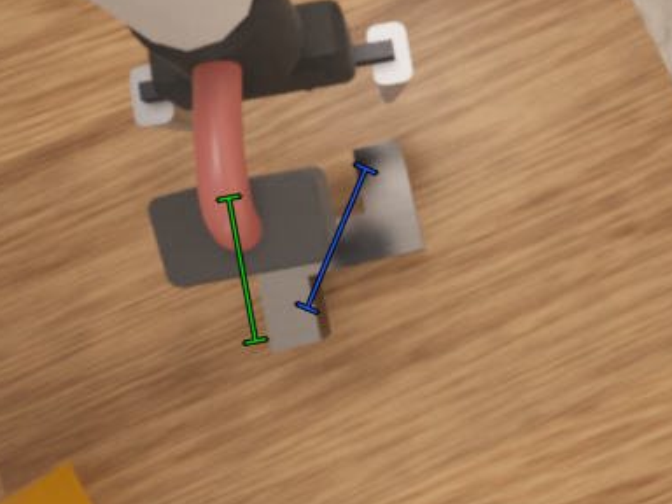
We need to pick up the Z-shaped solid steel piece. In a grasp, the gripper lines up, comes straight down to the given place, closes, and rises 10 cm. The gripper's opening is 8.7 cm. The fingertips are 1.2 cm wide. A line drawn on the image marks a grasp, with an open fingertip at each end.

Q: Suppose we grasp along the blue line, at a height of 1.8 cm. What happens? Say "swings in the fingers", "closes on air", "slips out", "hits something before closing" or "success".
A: hits something before closing
